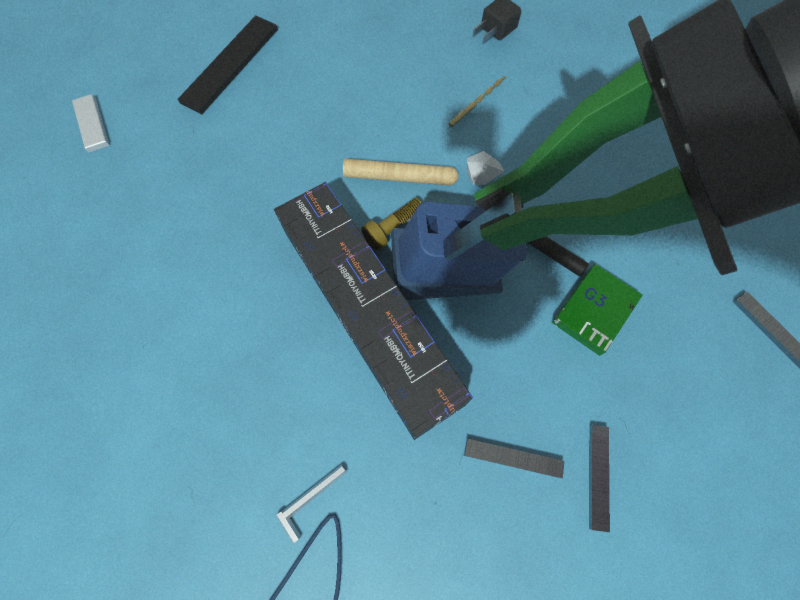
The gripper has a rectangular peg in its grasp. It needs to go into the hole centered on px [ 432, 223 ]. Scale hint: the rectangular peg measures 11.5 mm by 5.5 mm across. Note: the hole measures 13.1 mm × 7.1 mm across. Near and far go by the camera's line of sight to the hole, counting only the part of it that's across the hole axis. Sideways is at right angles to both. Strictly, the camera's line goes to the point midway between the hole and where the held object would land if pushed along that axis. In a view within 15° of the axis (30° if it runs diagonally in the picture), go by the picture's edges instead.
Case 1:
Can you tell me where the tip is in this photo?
(447, 250)

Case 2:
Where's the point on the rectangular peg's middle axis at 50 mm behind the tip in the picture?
(496, 217)

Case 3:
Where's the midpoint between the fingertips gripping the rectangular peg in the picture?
(489, 222)

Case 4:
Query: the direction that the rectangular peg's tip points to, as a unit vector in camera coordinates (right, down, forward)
[-0.46, 0.27, 0.84]

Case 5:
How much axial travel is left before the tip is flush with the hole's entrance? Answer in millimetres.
2.8 mm

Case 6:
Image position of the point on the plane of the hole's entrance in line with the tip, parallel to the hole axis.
(445, 252)

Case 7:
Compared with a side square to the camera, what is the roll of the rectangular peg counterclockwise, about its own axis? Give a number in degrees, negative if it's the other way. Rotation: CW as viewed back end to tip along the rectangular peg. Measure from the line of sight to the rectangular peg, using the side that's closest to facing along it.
-36

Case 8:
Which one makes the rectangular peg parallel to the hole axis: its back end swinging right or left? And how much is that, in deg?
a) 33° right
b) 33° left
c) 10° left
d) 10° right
c

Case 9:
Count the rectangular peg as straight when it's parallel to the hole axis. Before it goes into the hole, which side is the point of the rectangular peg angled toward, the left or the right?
It's angled toward the left.

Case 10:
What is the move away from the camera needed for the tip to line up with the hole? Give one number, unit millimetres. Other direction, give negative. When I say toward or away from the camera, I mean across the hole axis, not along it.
11.8

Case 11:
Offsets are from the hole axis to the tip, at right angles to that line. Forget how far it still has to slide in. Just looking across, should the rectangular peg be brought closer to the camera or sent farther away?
farther away
